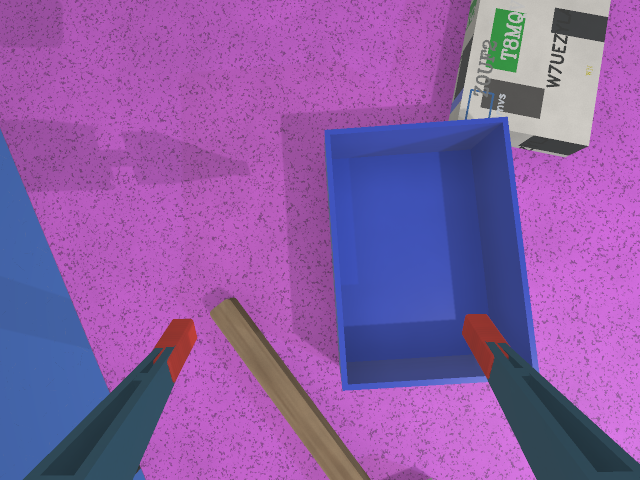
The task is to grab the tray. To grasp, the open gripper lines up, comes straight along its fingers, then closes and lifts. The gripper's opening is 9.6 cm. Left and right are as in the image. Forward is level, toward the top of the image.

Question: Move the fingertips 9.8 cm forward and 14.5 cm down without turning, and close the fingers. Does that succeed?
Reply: Yes

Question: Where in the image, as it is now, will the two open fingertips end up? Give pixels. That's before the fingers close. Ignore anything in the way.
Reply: (269, 177) and (385, 174)

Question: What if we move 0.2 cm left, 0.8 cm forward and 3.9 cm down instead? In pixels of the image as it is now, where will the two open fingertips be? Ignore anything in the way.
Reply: (225, 296) and (424, 293)

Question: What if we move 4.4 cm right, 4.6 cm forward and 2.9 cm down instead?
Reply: (318, 214) and (530, 210)

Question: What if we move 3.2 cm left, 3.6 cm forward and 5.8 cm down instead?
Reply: (181, 242) and (356, 238)

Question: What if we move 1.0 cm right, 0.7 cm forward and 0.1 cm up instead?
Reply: (224, 309) and (492, 304)

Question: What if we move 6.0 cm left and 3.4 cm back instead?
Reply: (27, 424) and (295, 421)

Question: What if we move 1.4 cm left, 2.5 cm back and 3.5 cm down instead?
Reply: (193, 370) and (402, 368)

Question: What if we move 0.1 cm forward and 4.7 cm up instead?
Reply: (112, 360) and (552, 354)
